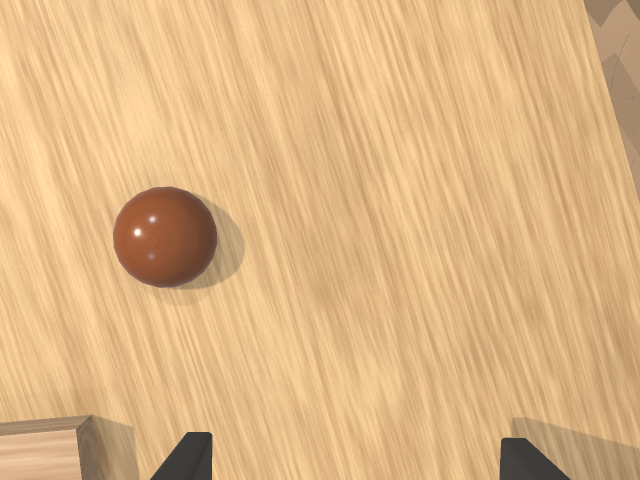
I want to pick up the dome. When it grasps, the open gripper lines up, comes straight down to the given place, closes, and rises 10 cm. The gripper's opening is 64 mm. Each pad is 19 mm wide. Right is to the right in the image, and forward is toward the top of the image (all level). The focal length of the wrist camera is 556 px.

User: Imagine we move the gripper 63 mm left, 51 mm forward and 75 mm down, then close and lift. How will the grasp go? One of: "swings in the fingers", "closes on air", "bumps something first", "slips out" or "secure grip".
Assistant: secure grip

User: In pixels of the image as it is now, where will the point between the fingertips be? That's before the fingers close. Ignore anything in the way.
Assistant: (161, 232)

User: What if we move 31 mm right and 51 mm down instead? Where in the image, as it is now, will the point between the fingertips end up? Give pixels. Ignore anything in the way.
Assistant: (443, 396)

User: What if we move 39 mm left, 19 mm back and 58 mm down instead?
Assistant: (224, 445)
